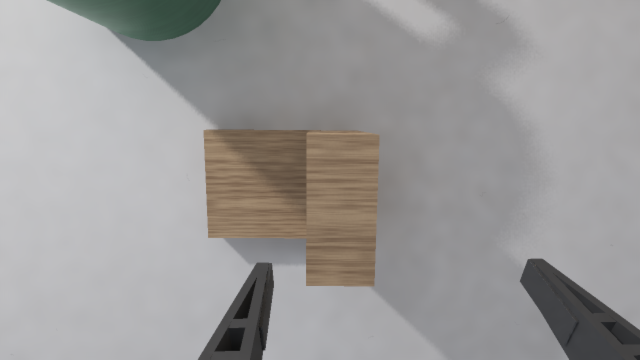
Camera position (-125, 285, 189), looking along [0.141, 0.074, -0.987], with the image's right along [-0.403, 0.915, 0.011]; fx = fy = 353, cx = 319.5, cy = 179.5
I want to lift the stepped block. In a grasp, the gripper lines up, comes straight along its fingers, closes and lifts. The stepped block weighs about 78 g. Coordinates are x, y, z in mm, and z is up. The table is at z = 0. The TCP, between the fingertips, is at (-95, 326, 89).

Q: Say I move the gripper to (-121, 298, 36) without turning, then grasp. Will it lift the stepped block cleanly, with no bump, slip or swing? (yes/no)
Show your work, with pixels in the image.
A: Open fingertips: (250, 145) and (424, 143)
Their height above the table: 36 mm
Way in: clear.
The fingers overlap it by 35 mm from their tips.
Width at the pads: 24 mm
Once gripped, the pads press on it head-on.
Weight: about 78 g
Center of mass: (311, 190)
The pads can hold that.
Answer: yes

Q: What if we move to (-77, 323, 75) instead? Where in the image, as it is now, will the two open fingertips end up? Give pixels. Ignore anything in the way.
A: (249, 298) and (466, 295)

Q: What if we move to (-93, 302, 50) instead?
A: (227, 214) and (413, 211)
